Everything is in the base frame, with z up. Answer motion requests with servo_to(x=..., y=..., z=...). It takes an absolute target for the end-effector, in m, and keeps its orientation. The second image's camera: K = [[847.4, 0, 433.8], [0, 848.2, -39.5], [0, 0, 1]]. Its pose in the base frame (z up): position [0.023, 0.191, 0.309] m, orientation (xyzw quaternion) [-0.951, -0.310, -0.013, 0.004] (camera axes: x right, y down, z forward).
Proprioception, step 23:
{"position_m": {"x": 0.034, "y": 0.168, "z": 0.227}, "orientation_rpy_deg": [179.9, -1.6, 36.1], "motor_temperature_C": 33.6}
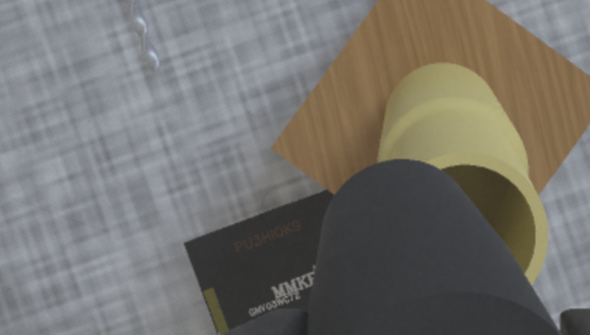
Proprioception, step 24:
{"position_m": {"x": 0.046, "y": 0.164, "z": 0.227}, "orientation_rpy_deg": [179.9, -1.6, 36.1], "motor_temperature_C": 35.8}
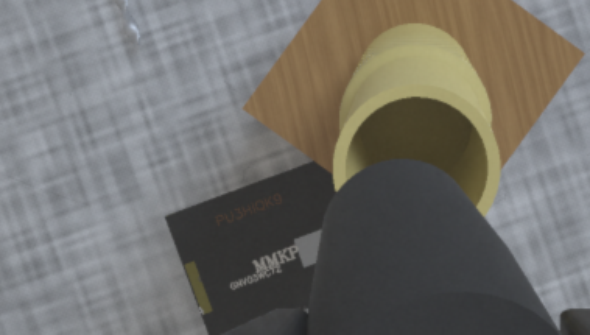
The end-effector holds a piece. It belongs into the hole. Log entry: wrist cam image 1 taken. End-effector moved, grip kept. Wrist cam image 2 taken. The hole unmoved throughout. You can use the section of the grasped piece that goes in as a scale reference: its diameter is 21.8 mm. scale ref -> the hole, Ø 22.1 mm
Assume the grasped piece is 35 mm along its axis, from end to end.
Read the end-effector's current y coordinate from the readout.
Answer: 0.164
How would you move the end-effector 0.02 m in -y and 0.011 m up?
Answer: servo_to(x=0.046, y=0.144, z=0.238)
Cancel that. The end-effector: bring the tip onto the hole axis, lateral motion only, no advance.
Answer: servo_to(x=0.048, y=0.166, z=0.227)
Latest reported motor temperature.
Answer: 35.8 C
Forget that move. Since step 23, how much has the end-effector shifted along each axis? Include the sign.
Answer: {"x": 0.012, "y": -0.004, "z": 0.000}
